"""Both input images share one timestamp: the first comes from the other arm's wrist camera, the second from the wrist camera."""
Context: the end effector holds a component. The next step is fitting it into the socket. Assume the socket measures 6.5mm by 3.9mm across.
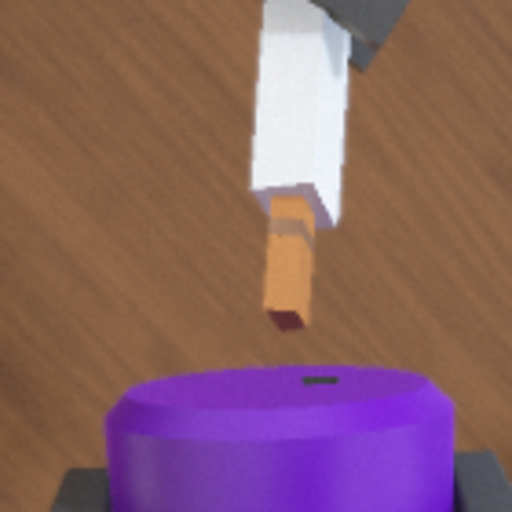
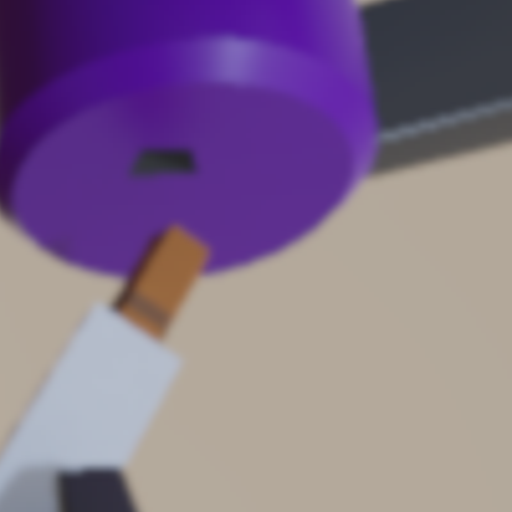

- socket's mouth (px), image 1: (321, 380)
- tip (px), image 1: (287, 320)
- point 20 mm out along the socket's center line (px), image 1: (313, 181)
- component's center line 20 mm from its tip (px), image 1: (299, 147)
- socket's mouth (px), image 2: (164, 162)
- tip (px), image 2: (184, 244)
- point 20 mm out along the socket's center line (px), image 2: (185, 360)
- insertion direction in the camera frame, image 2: [-0.07, -0.94, 0.34]
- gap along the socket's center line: 6.5 mm
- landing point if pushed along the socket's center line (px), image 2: (178, 183)
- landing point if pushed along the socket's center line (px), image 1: (290, 383)
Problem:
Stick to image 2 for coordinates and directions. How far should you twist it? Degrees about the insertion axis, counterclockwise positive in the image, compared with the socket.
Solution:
+19
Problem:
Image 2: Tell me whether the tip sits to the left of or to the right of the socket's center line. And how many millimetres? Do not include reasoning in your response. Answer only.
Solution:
1.1 mm right
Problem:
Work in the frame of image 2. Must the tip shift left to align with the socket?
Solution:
yes
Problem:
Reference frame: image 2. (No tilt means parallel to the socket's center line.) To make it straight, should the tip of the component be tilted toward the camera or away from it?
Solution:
The tip should be tilted 13° toward the camera.
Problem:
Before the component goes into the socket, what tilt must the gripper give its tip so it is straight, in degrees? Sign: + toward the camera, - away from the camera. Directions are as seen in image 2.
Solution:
+13°
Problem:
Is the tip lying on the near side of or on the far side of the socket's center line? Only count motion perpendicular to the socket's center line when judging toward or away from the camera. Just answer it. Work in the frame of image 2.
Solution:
far side
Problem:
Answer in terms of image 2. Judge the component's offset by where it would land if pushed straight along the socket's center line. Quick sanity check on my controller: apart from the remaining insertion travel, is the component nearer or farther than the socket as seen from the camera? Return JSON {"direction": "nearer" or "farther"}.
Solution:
{"direction": "farther"}
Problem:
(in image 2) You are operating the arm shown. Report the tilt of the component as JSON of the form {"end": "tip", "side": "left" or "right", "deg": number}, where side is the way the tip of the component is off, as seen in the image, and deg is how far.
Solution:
{"end": "tip", "side": "right", "deg": 29}
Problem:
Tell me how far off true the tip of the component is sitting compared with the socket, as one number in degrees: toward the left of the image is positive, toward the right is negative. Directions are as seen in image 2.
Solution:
-29°
